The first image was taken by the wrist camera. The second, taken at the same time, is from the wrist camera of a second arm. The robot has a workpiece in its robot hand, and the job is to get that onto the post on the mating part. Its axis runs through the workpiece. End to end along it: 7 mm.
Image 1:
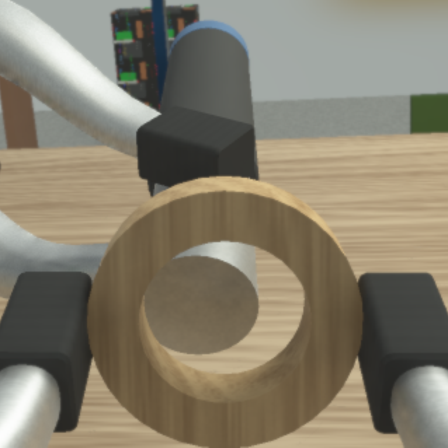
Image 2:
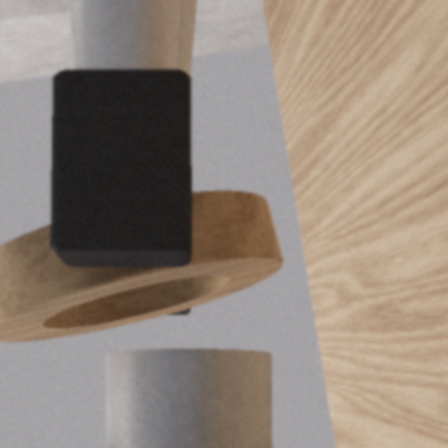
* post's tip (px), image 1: (197,306)
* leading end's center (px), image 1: (223,299)
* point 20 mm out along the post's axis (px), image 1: (192,408)
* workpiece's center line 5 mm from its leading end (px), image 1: (224,315)
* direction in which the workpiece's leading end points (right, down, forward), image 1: [0.00, -0.17, 0.99]
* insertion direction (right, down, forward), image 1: [0.02, -0.41, 0.91]
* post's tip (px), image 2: (189,353)
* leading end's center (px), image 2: (136,303)
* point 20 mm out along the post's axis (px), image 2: (189,181)
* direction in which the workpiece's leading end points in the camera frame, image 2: [0.25, 0.96, -0.12]
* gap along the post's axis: 6 mm
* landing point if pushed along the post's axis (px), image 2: (136,356)
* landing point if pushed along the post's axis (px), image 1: (223,273)
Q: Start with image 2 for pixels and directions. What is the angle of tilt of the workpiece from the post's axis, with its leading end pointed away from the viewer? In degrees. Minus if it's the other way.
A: -1
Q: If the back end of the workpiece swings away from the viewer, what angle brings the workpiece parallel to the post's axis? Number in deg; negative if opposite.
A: -1
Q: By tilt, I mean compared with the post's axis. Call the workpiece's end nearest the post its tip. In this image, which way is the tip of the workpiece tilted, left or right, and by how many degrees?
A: Right, 14 degrees
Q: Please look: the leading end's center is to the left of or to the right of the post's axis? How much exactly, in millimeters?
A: 6 mm left
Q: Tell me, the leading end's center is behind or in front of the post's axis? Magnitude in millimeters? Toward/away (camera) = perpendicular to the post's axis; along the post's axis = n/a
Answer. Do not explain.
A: 4 mm behind
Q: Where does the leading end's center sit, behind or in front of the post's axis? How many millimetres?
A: 4 mm behind
